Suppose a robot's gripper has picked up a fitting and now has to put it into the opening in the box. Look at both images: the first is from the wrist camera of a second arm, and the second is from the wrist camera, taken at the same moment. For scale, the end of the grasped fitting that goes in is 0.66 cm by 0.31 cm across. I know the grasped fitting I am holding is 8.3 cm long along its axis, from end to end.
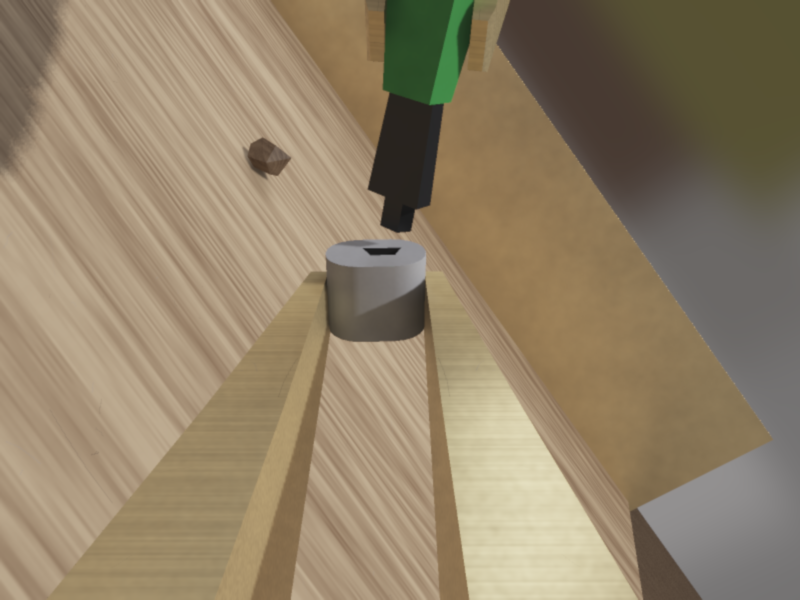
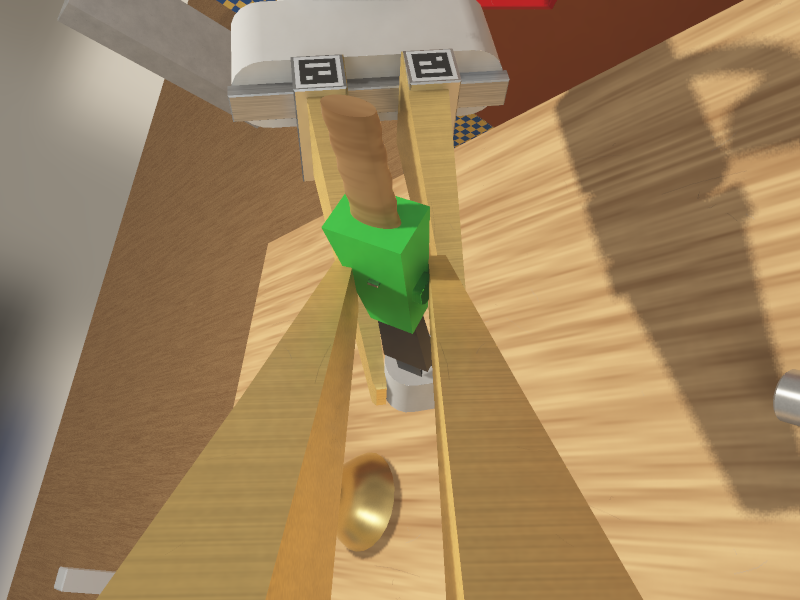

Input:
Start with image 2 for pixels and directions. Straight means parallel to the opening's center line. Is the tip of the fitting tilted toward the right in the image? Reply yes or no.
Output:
yes
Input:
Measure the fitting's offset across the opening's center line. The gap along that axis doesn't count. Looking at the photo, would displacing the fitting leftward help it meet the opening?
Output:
No
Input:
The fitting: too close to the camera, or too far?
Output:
Too close
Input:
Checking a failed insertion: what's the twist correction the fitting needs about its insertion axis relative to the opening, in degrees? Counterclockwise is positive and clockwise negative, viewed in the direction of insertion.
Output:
38°
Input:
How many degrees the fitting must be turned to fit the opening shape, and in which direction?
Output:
38° counterclockwise
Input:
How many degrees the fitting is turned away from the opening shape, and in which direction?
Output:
38° clockwise
